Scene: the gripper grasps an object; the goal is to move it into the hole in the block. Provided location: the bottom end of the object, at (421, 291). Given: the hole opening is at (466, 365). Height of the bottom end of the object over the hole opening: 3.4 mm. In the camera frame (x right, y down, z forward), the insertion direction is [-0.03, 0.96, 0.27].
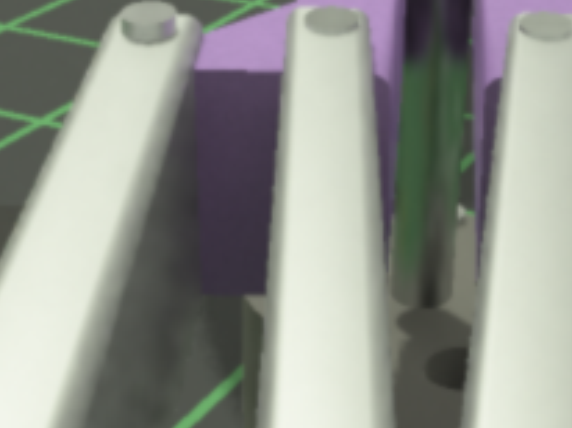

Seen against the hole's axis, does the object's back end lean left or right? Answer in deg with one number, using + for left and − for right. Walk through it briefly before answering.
Lower end at (421, 291)
30 mm back along its center line: (435, 58)
If it were straight, that would be at (427, 52)
The difference has a component of 8.4 px right
At about 8.89 px/mm, that's 8.4 / 8.89 = 0.9 mm
Its back end leans asin(0.9 / 30) = 2° that way, so its lower end points left
Answer: -2
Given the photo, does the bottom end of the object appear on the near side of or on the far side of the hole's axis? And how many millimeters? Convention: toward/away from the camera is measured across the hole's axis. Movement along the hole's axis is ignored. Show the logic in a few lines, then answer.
Lower end at (421, 291), hole at (466, 365)
Gap along the axis ≈ 3.4 mm
Pushed straight in, it lands at (420, 317)
Its miss has a component of 46.3 px to the far side
Scale that way ≈ 4.47 px/mm
Offset = 46.3 / 4.47 = 10.4 mm
Answer: 10.4 mm to the far side
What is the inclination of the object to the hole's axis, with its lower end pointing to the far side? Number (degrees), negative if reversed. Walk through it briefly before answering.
If it were straight, the object would be seen about 62° from end-on
It's seen about 58° from end-on
Its back end leans 62 - 58 = 4° to the near side, so its lower end points to the far side
Answer: 4
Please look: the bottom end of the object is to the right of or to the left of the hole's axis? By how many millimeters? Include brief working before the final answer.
Lower end at (421, 291), hole at (466, 365)
Gap along the axis ≈ 3.4 mm
Pushed straight in, it lands at (420, 317)
Its miss has a component of 47.6 px left
Scale that way ≈ 8.65 px/mm
Offset = 47.6 / 8.65 = 5.5 mm
Answer: 5.5 mm left
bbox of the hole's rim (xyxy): [424, 342, 509, 388]
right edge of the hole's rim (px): (509, 366)
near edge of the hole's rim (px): (466, 388)
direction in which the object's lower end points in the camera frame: [-0.07, 0.94, 0.33]
